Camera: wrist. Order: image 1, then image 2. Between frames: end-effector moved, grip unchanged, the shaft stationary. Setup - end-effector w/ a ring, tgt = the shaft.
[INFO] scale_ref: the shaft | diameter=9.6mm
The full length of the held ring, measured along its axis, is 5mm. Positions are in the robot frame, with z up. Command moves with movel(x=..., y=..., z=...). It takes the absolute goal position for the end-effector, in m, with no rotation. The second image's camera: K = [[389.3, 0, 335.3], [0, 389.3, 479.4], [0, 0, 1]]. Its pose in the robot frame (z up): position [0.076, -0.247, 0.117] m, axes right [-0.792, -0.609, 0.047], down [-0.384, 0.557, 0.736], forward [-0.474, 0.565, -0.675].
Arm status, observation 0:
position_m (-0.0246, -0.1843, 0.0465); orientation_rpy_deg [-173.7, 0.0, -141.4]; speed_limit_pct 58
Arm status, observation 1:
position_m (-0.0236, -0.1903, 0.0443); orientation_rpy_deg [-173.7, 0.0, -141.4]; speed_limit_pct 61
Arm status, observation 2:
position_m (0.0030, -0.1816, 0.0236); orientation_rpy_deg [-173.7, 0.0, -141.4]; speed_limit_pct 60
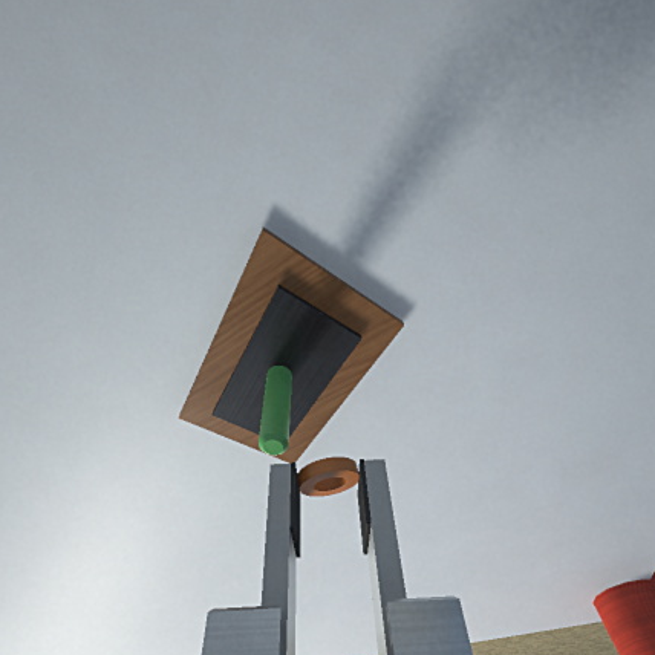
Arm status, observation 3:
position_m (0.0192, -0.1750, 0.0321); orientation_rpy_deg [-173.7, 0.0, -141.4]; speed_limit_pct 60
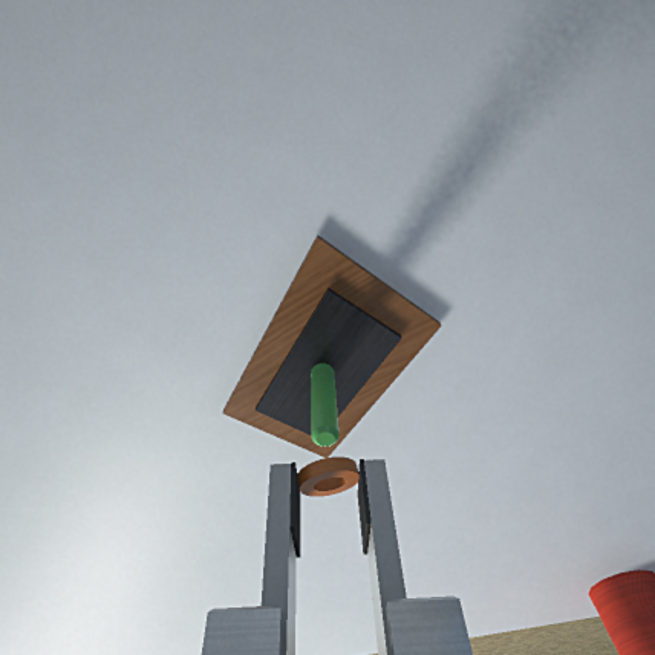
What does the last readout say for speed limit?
60%
